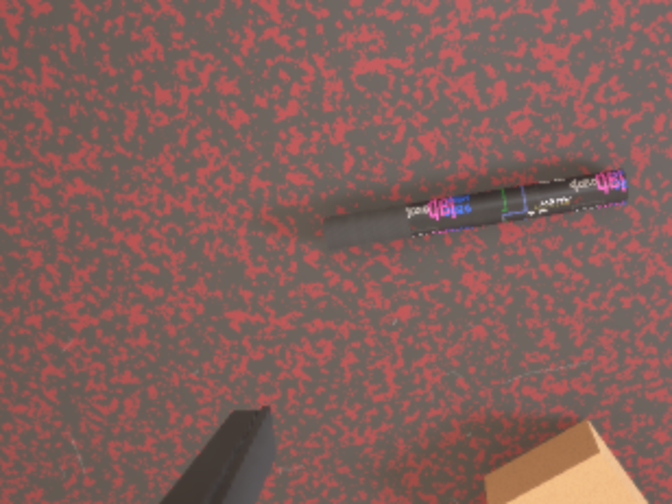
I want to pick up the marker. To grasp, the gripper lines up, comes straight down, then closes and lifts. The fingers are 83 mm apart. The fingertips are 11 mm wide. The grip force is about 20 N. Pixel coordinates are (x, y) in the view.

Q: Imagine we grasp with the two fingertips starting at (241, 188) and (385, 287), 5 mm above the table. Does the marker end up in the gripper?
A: No.
